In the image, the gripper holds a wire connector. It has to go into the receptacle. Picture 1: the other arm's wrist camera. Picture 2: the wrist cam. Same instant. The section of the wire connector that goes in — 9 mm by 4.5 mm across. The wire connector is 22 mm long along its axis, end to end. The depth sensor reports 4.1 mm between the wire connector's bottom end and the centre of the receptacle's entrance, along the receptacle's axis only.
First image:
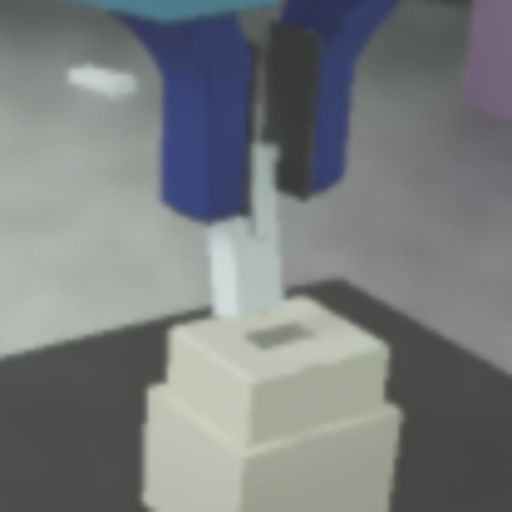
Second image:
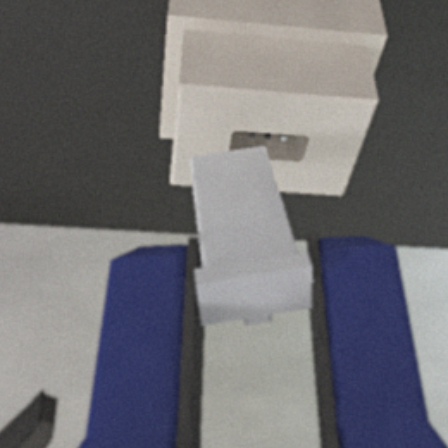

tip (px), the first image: [249, 312]
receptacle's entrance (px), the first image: [280, 335]
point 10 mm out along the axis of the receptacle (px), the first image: [285, 267]
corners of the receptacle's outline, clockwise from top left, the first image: [240, 335], [296, 321], [319, 335], [263, 349]
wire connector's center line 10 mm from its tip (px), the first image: [243, 238]
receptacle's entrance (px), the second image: [268, 146]
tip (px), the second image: [229, 165]
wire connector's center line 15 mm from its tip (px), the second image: [246, 246]
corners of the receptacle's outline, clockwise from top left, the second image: [232, 130], [310, 136], [302, 162], [227, 156]
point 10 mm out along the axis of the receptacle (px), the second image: [271, 214]
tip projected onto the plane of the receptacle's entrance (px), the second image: [229, 139]
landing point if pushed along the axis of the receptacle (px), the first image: [247, 340]
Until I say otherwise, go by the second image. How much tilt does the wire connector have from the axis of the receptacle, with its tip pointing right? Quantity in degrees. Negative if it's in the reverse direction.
-7
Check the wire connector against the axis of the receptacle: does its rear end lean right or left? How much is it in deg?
7° right
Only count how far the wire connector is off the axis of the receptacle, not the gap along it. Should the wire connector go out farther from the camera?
Yes
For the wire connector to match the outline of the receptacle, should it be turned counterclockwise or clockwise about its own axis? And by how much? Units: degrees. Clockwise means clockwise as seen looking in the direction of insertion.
10° clockwise
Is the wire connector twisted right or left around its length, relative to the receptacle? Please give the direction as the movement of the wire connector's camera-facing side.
left
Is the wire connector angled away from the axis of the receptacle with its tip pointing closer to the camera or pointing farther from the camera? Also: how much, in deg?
19° farther
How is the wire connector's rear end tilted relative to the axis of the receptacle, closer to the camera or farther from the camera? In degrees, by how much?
19° closer
